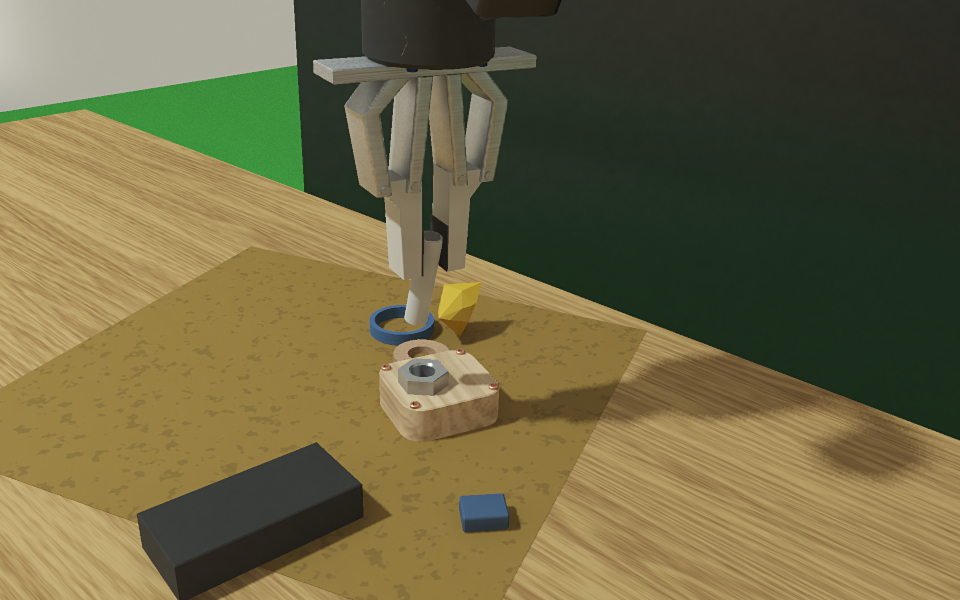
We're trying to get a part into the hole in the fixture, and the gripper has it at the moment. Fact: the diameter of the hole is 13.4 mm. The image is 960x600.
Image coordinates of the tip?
(415, 318)
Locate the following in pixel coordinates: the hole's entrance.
(423, 369)
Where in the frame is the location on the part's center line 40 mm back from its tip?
(428, 252)
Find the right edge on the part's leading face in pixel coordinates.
(427, 320)
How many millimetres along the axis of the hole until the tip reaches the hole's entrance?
31.7 mm
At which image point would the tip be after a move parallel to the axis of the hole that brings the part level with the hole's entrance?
(415, 371)
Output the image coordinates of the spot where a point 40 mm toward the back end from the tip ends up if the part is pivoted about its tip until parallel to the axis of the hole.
(416, 247)
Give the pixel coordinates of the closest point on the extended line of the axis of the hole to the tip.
(423, 317)
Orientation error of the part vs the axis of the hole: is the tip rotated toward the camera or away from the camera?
Away
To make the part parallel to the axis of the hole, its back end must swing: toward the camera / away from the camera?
Away
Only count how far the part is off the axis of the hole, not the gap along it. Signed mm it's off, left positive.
4.0 mm
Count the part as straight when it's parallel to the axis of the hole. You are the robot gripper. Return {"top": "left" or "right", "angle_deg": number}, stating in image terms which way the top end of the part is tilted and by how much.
{"top": "right", "angle_deg": 9}
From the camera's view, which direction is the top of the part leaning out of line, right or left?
Right
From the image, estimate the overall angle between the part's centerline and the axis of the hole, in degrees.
11°
